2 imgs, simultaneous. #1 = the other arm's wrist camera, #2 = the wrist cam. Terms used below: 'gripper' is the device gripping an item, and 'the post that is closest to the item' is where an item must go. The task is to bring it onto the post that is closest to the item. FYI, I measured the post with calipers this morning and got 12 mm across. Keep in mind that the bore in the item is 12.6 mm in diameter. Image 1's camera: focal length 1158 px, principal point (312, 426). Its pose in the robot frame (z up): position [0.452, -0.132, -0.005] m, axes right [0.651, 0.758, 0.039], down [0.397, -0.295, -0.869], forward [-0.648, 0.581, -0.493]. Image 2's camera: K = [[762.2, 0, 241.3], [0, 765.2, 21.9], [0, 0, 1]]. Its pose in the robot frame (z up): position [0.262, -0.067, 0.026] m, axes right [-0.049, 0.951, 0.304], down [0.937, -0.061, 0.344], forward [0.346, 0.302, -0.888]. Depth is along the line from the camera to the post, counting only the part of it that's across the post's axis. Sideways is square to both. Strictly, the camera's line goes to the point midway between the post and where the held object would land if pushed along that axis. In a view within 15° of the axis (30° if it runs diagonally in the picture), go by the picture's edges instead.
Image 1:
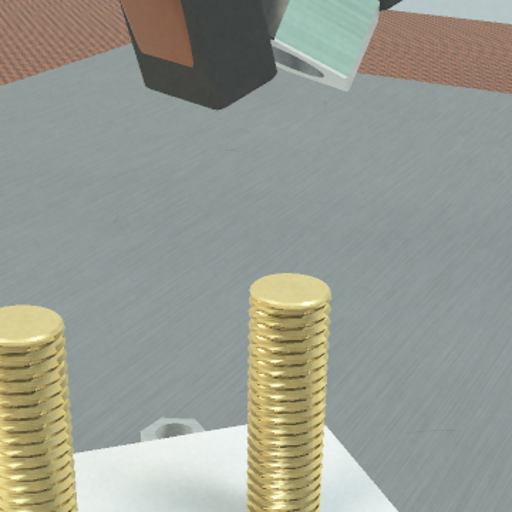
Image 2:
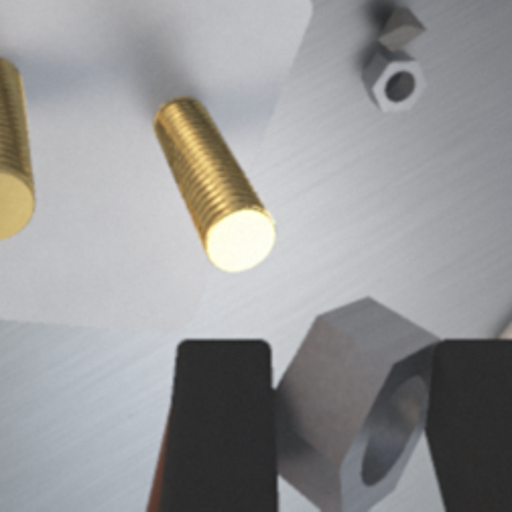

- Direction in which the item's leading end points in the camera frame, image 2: [-0.73, -0.26, 0.63]
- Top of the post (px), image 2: (241, 241)
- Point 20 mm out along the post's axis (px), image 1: (294, 149)
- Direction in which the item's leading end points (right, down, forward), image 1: [-0.40, 0.91, 0.14]
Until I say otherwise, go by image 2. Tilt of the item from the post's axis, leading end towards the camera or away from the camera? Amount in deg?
Towards, 13 deg
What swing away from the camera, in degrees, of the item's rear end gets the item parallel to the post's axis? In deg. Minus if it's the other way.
-13
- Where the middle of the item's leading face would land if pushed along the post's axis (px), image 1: (274, 281)
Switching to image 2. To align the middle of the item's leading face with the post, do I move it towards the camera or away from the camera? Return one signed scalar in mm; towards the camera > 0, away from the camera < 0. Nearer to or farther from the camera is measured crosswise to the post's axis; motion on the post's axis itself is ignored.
-3.0
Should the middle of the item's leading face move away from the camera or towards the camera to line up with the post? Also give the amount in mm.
Away, 3.0 mm
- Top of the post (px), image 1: (290, 287)
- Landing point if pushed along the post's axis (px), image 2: (240, 224)
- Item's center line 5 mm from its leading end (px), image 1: (295, 20)
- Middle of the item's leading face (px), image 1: (280, 56)
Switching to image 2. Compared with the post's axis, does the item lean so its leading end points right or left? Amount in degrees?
Left, 26 deg
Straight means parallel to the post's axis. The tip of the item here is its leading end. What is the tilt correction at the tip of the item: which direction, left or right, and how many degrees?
Right, 26°
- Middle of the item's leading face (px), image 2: (320, 379)
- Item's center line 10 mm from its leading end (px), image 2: (392, 429)
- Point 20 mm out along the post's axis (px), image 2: (286, 331)
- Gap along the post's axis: 31.5 mm
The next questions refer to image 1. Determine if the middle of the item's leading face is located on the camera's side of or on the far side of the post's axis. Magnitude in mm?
Far side, 2.2 mm
